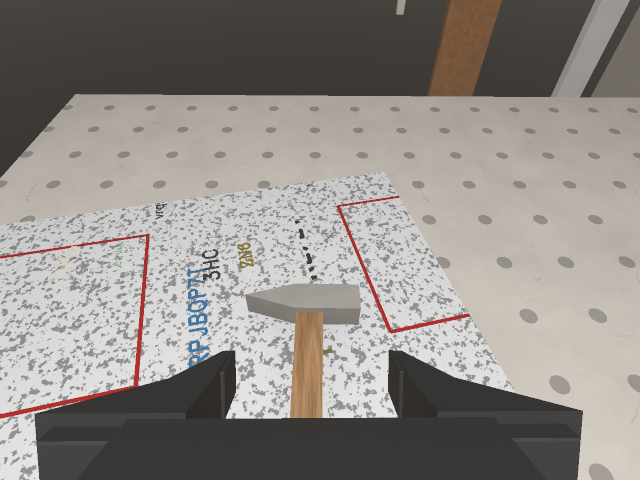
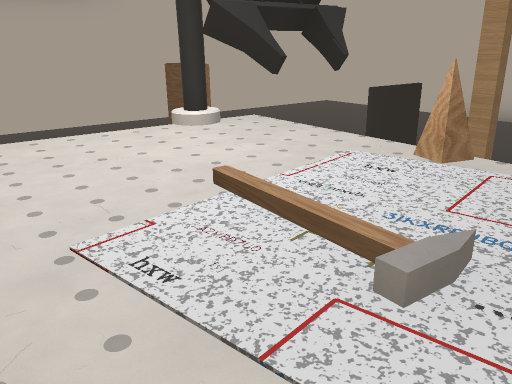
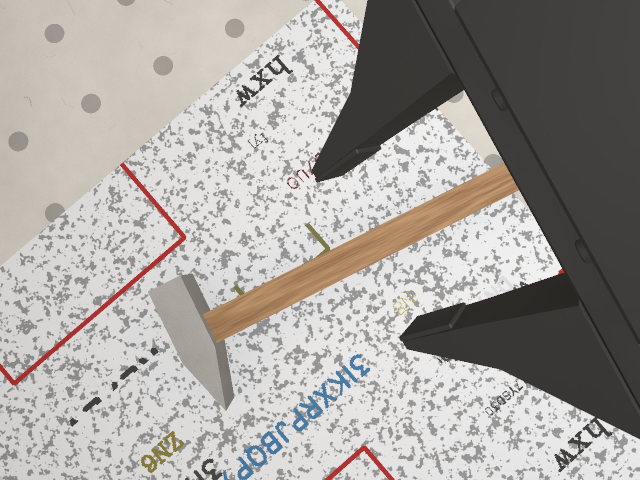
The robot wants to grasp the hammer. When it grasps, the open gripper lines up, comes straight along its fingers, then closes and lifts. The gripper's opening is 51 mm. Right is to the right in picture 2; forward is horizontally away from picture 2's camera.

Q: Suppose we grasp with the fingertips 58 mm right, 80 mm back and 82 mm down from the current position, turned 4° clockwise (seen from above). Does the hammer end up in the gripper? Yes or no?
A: No
